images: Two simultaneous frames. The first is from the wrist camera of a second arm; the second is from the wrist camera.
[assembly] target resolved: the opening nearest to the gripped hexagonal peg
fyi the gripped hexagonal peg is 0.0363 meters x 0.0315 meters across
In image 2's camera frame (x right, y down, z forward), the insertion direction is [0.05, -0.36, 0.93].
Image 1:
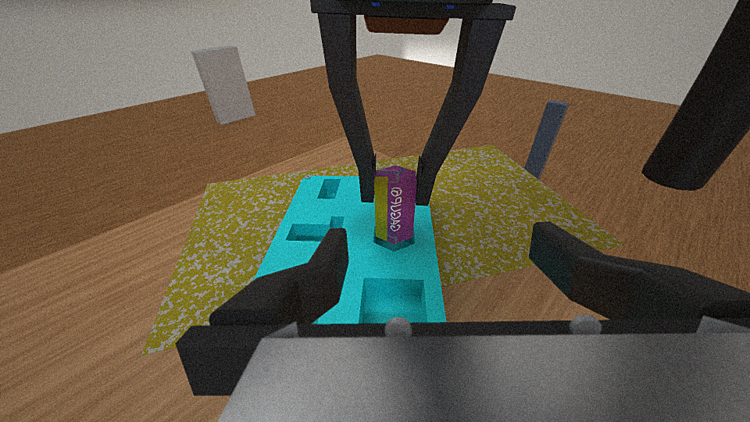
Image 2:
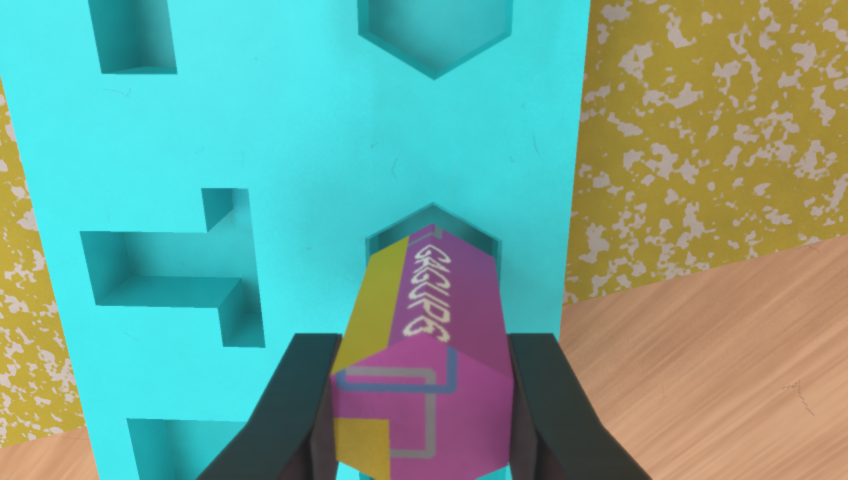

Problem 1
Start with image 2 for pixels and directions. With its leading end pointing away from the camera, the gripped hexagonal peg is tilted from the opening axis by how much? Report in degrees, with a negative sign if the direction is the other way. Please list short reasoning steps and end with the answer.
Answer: Leading end at (432, 289)
50 mm back along its center line: (422, 408)
If it were straight, that would be at (423, 408)
The difference has a component of 0.1 px away from the camera
At about 4.56 px/mm, that's 0.1 / 4.56 = 0.0 mm
Its rear end leans asin(0.0 / 50) = 0° that way
Answer: 0

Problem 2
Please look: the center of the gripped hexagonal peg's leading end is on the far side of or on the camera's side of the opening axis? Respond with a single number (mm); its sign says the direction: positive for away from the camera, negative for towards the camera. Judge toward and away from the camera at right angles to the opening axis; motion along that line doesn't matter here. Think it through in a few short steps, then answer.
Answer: Image 2: leading end at (432, 289), opening at (433, 275)
Image 1: leading end at (394, 229), opening at (394, 234)
Let g be the gap along the axis, d the offset away from image 2's camera, and s the offset to the right in image 2
s ≈ 0.0 mm
In image 2 it looks 3.5 mm out along the axis: 0.41 g + 0.91 d = 3.5
In image 1 it looks 4.3 mm out along the axis: 0.73 g - 0.68 d - 0.03 s = 4.3
Solving: g = 6.7 mm, d = 0.8 mm
Answer: 0.8

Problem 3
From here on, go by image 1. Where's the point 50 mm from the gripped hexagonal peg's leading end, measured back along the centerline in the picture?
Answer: (395, 181)

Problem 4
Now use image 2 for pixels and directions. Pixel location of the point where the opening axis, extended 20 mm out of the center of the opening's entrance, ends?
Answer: (430, 310)

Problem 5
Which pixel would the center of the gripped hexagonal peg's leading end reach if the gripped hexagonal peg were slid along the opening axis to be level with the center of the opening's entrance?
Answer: (432, 278)

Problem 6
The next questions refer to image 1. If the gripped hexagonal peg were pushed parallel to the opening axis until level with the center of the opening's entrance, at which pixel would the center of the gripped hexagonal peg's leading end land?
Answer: (393, 235)
